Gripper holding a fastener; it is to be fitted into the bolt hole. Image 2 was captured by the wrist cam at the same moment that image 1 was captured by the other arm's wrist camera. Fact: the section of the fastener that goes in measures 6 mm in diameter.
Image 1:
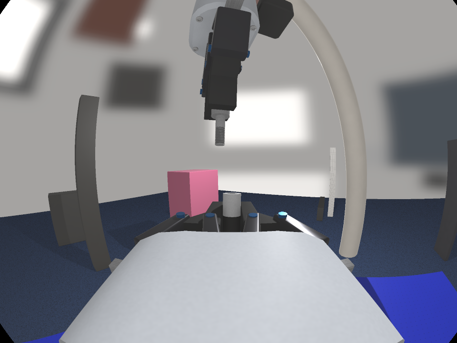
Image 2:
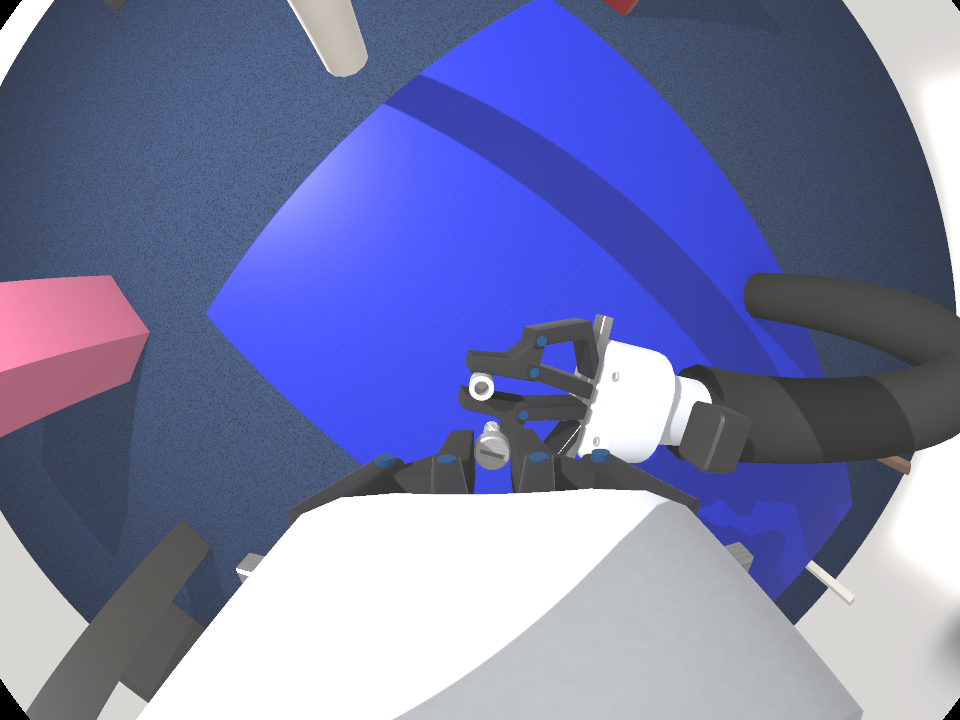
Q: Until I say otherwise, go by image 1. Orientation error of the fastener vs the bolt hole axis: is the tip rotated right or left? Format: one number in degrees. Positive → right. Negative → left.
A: 0

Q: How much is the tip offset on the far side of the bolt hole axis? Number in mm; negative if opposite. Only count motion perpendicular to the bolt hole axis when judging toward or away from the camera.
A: -5.2

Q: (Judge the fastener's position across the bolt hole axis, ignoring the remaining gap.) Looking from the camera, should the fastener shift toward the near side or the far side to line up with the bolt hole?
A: Far side

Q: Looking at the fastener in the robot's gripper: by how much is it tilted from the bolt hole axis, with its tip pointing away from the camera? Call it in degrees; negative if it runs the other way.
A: -1

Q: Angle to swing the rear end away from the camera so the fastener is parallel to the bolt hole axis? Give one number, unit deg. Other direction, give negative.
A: -1
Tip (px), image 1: [219, 145]
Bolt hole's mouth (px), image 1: [232, 193]
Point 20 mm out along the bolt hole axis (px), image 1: [232, 160]
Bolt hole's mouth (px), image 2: [481, 388]
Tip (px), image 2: [491, 428]
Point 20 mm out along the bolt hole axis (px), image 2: [481, 400]
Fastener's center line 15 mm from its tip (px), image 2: [492, 443]
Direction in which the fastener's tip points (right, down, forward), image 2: [0.01, -0.14, 0.99]
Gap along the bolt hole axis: 28.5 mm
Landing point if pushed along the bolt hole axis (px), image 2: [489, 407]
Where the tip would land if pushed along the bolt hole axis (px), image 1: [218, 193]

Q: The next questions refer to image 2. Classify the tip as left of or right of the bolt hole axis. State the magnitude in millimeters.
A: 3.6 mm right

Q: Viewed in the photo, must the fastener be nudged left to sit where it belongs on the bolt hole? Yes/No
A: Yes

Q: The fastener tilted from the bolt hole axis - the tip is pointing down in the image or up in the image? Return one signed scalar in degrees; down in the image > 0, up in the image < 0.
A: 0
